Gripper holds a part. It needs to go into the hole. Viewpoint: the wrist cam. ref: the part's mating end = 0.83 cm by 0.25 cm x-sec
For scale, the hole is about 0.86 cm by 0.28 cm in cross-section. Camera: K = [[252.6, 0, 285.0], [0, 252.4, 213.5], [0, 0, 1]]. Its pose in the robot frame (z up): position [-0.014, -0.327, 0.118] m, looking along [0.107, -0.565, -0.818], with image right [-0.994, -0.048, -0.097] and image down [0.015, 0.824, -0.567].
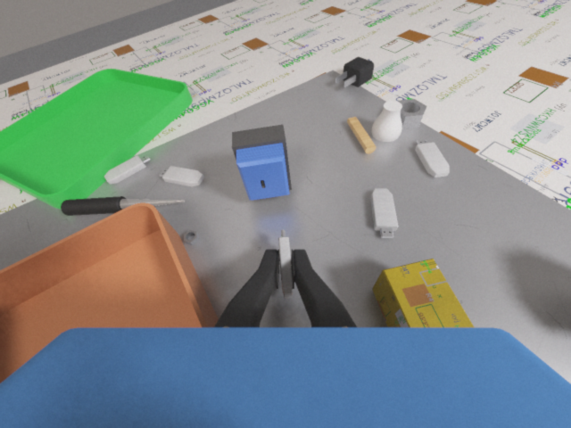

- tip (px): (282, 232)
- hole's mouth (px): (263, 184)
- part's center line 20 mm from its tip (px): (285, 261)
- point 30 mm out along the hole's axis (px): (265, 219)
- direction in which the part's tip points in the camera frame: [-0.08, -0.83, 0.56]
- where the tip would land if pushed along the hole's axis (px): (278, 192)
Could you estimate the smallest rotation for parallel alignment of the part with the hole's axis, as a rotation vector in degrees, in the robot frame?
[1, 0, 2]
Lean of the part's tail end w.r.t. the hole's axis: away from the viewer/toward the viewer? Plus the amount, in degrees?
1° away
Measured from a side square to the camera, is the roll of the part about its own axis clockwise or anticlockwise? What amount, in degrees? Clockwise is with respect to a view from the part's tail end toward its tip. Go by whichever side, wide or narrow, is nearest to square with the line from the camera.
Unclear from this view: probably between 6° clockwise and 23° anticlockwise. I'd look again from closer, or from another side.
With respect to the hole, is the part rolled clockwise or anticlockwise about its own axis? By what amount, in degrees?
Hard to tell from this view: probably between 21° clockwise and 8° anticlockwise. A closer look or another angle would help.
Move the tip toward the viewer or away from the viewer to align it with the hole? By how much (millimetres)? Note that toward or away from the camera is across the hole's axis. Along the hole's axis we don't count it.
11 mm toward
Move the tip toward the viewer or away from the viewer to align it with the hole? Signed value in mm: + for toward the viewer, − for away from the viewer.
11
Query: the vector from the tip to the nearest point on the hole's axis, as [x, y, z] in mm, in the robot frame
[9.1, 1.5, 11.5]
